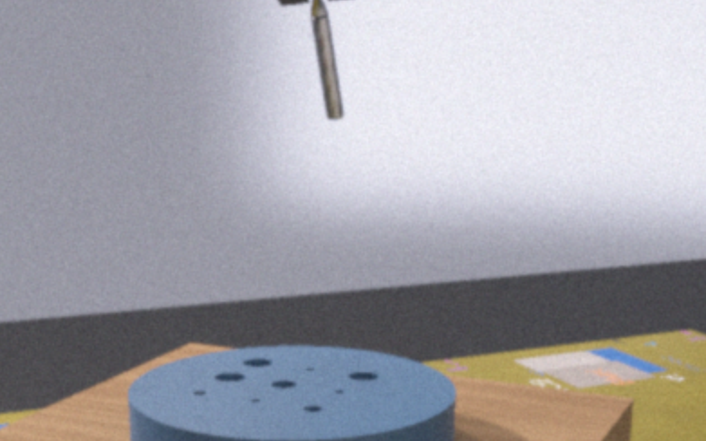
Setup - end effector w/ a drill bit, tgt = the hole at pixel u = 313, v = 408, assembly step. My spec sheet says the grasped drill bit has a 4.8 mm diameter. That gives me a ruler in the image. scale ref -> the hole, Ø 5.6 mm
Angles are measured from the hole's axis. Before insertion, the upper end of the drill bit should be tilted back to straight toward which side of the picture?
Right
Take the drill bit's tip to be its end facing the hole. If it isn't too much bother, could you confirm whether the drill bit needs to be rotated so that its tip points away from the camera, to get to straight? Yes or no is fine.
No
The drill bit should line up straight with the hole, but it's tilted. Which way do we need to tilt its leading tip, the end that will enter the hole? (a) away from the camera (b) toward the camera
b
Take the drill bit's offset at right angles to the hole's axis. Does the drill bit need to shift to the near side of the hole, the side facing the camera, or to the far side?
far
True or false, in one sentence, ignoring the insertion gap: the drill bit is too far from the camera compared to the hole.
False, it is not too far from the camera.
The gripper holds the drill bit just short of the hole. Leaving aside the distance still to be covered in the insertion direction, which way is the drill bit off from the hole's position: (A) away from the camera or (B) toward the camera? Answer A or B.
B
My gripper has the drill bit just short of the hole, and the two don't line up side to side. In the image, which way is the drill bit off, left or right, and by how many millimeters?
Right, 6.2 mm
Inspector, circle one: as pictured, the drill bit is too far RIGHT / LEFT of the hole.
Right
